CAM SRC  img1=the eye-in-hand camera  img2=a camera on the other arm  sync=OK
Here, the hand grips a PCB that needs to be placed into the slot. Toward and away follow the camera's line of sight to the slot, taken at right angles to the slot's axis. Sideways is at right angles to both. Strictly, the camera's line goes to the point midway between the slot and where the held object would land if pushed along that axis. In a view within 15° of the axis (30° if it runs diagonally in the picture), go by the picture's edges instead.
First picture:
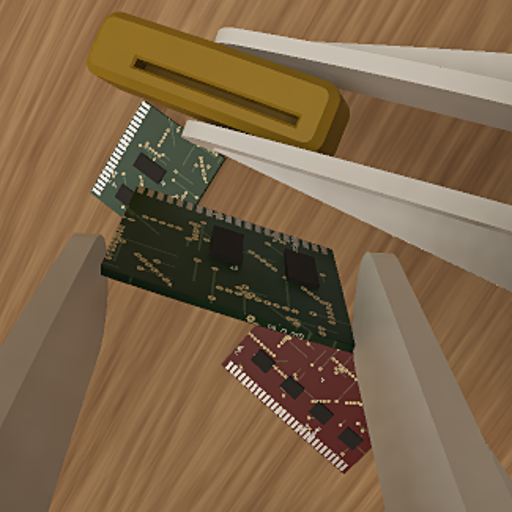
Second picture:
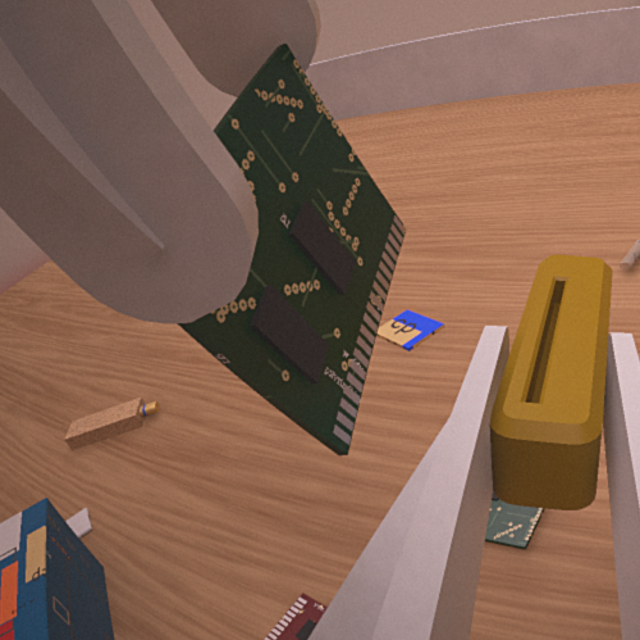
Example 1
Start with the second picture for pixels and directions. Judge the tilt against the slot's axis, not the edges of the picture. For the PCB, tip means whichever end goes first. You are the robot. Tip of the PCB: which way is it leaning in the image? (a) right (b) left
a

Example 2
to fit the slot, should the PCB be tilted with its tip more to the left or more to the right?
left

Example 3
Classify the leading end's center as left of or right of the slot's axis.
left

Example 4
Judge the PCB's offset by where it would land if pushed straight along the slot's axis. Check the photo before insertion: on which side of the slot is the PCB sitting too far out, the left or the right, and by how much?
The left, 28 mm

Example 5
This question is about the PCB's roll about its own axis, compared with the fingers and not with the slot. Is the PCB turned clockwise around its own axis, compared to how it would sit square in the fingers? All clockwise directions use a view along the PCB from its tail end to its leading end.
yes

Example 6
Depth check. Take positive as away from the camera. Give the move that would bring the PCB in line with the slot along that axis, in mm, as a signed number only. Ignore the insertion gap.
+12

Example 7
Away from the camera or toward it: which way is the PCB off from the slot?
toward

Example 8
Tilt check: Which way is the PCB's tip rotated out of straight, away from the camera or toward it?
The tip is rotated 20° away from the camera.

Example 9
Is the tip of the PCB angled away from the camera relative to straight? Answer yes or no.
yes

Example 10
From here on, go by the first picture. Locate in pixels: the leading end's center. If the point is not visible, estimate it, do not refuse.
(234, 221)

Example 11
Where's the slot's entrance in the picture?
(211, 89)

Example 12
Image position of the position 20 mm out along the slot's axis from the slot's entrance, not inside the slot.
(178, 63)

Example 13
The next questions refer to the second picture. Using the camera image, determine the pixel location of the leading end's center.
(374, 329)

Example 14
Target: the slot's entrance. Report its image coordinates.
(548, 329)

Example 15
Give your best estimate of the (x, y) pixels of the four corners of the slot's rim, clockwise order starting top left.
(555, 277), (565, 278), (539, 401), (525, 399)

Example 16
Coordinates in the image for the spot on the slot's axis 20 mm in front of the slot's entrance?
(552, 222)

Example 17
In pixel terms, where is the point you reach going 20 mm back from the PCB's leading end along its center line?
(296, 239)

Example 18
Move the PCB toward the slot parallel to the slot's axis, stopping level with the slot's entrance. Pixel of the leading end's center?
(381, 376)

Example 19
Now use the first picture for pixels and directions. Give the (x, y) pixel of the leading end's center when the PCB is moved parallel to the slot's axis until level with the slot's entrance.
(247, 224)
